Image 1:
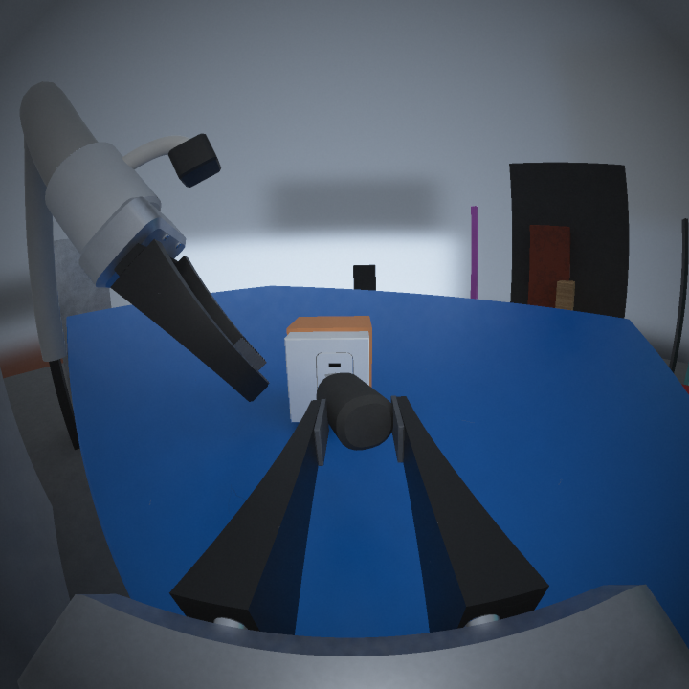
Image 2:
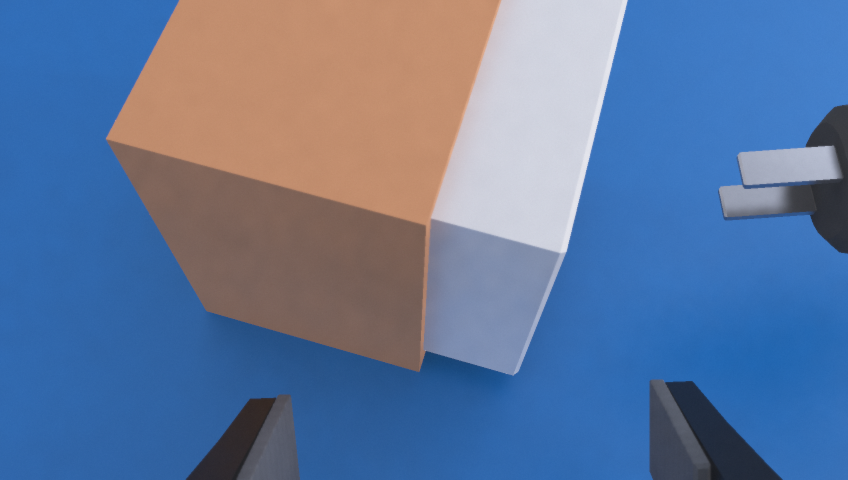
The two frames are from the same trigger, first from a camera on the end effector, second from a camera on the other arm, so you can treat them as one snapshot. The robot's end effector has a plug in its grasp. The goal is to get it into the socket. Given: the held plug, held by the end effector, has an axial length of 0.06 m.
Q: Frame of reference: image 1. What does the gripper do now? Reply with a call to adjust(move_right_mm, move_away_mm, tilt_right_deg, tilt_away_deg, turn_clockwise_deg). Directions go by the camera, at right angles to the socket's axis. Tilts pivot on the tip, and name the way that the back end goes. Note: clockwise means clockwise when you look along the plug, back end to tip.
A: adjust(0.9, 2.9, -17, 9, 2)
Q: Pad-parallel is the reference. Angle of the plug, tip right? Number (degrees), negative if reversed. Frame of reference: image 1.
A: -19
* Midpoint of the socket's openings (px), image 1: (334, 374)
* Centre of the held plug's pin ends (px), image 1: (331, 385)
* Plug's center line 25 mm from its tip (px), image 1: (343, 399)
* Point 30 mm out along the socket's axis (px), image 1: (331, 392)
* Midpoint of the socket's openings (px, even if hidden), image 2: (580, 157)
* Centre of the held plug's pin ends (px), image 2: (730, 187)
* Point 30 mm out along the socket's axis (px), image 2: (743, 199)
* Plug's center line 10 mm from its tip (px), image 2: (787, 183)
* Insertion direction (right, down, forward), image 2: [-0.96, -0.26, 0.10]
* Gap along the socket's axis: 2.65 cm
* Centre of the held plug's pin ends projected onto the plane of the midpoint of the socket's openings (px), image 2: (583, 150)
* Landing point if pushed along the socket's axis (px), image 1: (334, 370)
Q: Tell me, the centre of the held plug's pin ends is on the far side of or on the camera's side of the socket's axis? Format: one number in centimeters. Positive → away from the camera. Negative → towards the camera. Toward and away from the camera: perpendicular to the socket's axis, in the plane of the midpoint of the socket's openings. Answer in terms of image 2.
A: -0.27
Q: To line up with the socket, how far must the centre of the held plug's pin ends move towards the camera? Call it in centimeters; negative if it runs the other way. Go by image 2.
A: -0.27
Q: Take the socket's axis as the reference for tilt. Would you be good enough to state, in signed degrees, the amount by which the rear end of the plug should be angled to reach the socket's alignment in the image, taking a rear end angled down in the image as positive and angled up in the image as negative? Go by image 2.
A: +18°
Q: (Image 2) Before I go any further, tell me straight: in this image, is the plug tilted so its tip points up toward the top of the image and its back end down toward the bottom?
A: No
